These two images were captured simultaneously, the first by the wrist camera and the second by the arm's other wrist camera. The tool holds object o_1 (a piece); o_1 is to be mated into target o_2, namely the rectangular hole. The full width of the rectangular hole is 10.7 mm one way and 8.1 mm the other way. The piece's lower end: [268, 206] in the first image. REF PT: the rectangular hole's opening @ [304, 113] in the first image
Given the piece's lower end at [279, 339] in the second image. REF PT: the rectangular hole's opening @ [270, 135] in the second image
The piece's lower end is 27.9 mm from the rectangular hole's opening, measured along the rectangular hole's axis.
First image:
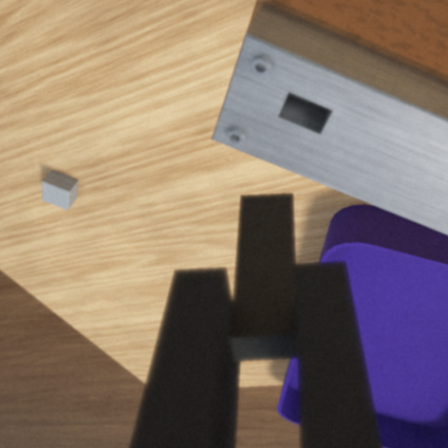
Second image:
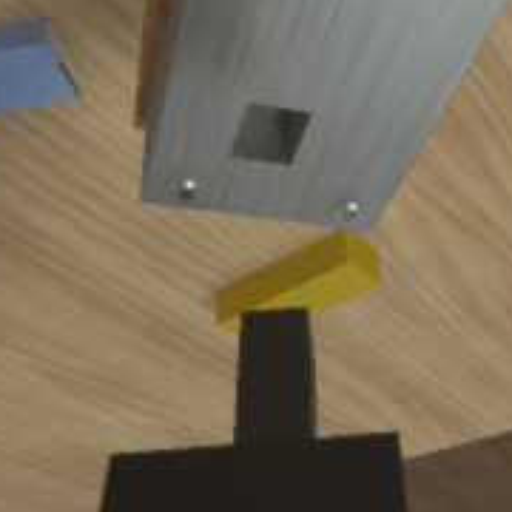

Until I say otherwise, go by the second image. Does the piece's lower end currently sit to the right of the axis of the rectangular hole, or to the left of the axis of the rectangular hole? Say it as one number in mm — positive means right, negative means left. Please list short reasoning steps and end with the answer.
Tip at [279, 339], rectangular hole at [270, 135]
Gap along the axis ≈ 27.9 mm
Pushed straight in, it lands at [275, 140]
Its miss has a component of 5.3 px right
Scale that way ≈ 8.0 px/mm
Offset = 5.3 / 8.0 = 0.7 mm
Final answer: 0.7
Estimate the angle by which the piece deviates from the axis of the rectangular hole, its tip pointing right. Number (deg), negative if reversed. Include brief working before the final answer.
Tip at [279, 339]
10 mm back along its center line: [278, 415]
If it were straight, that would be at [281, 427]
The difference has a component of 2.6 px left
At about 9.94 px/mm, that's 2.6 / 9.94 = 0.3 mm
Its rear end leans asin(0.3 / 10) = 2° that way, so its tip points right
Final answer: 2
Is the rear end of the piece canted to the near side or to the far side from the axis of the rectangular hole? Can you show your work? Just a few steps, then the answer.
If it were straight, the piece would be seen about 63° from end-on
It's seen about 48° from end-on
Its rear end leans 63 - 48 = 15° to the near side, so its tip points to the far side
Final answer: near side
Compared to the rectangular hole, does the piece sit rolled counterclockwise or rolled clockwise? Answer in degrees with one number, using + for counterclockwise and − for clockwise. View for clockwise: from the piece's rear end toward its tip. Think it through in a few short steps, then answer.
Across its tip, its midline runs from [246, 341] to [312, 336]
Matched to the rectangular hole, that would run from [247, 334] to [311, 344]
So it's rolled about 20° counterclockwise
Final answer: 20
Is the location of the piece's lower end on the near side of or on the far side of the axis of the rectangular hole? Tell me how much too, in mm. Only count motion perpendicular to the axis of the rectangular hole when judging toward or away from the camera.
1.1 mm to the far side
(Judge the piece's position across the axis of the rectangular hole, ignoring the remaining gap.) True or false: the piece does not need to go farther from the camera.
True
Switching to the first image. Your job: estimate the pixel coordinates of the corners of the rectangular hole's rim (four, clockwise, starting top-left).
[288, 91], [332, 110], [320, 134], [277, 116]
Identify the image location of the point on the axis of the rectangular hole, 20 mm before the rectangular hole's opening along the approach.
[283, 175]
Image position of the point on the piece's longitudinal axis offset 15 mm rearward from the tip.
[266, 275]
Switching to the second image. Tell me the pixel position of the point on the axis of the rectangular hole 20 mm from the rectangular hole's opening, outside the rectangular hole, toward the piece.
[272, 271]
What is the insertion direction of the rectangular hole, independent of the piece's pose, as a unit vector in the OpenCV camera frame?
[-0.07, -0.81, 0.58]
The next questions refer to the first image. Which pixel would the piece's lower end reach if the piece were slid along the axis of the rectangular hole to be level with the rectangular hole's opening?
[300, 115]
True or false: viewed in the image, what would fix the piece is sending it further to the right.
True
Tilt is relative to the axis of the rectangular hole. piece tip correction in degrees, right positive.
14
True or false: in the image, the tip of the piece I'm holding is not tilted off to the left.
False
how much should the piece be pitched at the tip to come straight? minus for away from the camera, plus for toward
+4°
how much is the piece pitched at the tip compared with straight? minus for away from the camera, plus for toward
-4°
